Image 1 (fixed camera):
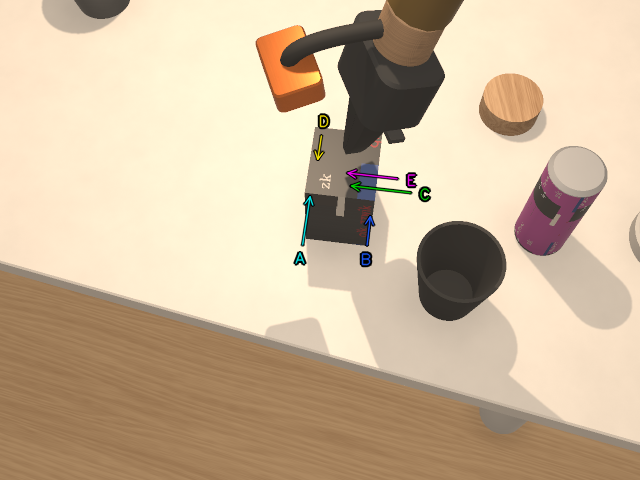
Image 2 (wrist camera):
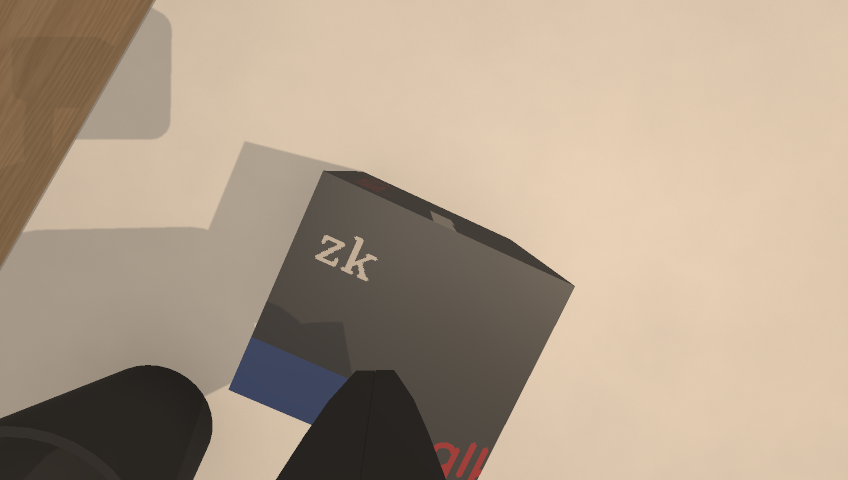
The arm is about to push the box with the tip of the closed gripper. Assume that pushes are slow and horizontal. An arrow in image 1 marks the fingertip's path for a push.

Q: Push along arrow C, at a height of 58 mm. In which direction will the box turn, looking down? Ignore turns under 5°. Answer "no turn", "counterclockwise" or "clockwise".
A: no turn
